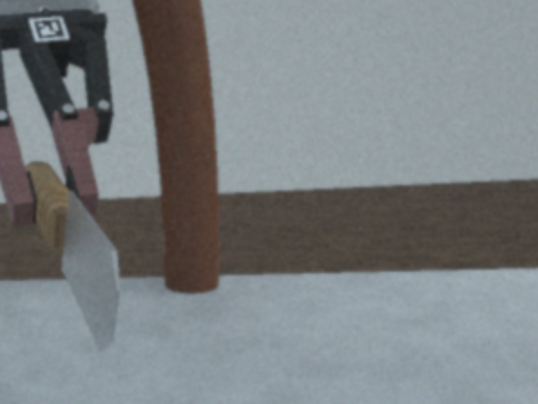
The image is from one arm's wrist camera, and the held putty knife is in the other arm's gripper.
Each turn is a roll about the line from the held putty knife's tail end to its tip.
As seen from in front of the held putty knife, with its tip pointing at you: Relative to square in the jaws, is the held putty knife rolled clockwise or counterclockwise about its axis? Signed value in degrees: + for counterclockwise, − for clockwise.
-9

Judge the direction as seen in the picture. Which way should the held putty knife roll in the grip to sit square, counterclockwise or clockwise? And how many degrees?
9° counterclockwise
